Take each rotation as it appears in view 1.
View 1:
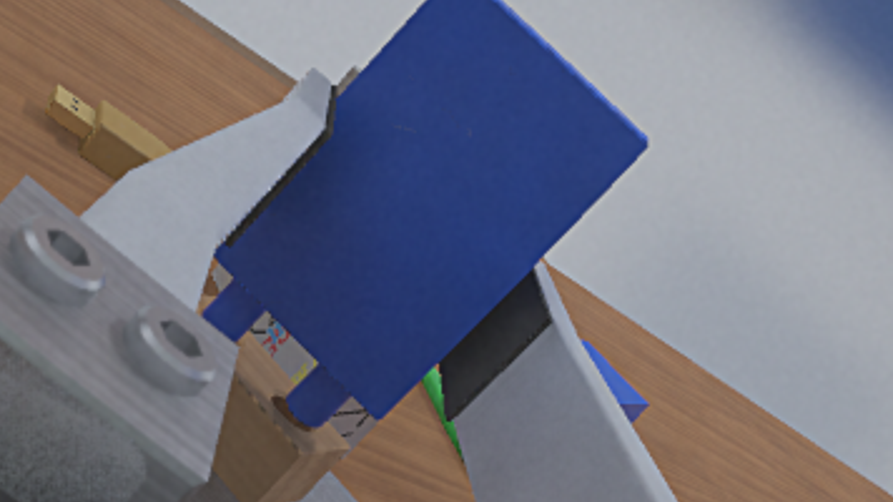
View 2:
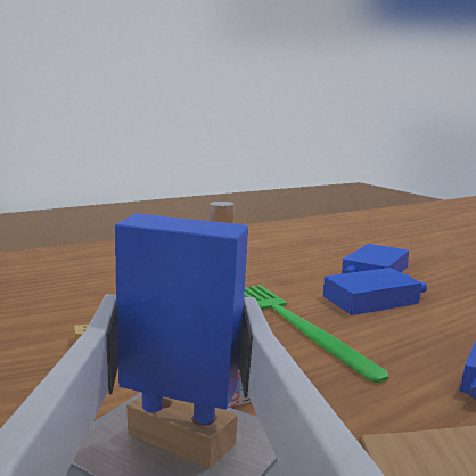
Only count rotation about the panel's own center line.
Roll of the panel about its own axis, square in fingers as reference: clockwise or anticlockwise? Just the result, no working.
Clockwise
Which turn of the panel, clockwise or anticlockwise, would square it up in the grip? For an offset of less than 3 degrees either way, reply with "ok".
Anticlockwise
